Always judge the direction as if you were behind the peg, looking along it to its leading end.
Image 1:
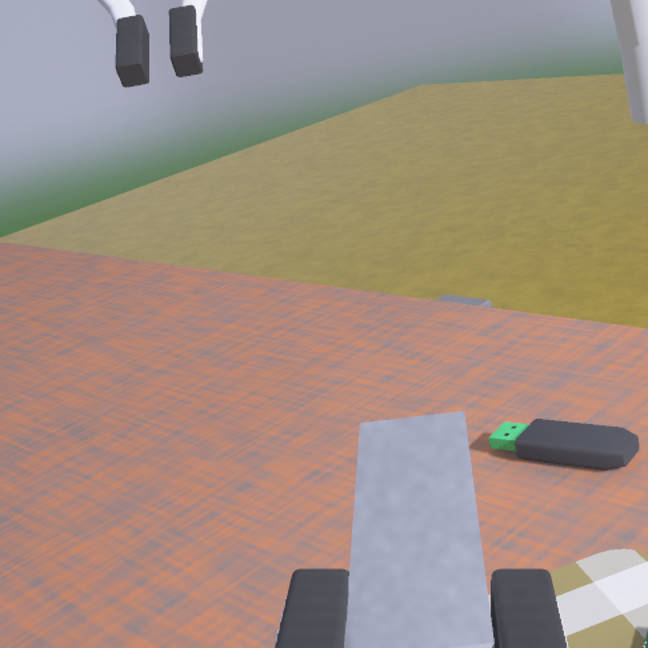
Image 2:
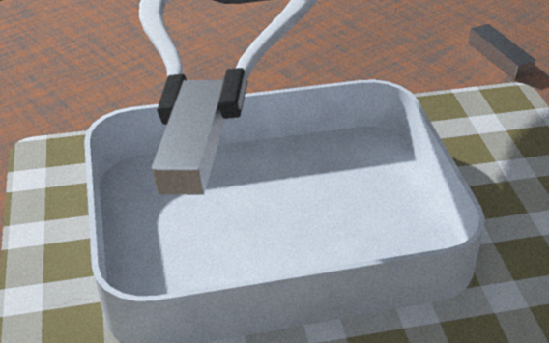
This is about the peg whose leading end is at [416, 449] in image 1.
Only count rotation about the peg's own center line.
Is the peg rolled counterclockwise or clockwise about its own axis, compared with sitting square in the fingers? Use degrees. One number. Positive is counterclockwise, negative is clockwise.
+7
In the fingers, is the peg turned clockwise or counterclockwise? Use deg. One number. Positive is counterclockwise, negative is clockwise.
+7
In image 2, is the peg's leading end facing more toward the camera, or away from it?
Toward
